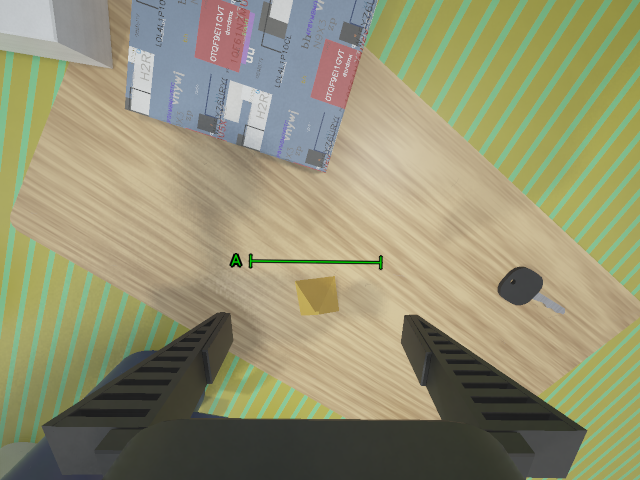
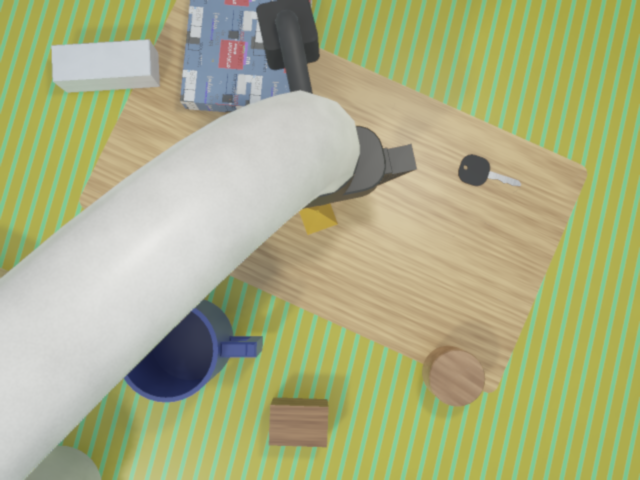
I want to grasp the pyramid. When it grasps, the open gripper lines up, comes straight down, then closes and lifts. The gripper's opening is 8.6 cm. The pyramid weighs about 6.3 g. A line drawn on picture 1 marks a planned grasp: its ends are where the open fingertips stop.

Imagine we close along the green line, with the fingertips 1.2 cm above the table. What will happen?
The fingers miss it, and close on air.
